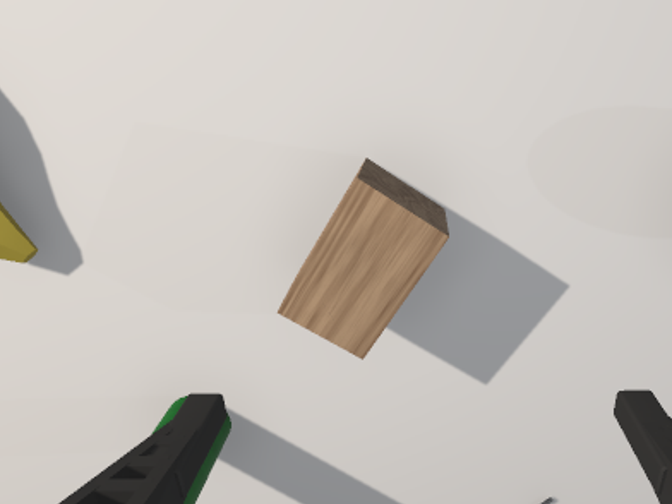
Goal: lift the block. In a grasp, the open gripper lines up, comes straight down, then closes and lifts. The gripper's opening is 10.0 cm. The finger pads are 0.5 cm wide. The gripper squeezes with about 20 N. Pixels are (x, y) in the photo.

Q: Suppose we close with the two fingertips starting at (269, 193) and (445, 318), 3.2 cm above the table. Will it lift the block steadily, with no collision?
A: Yes
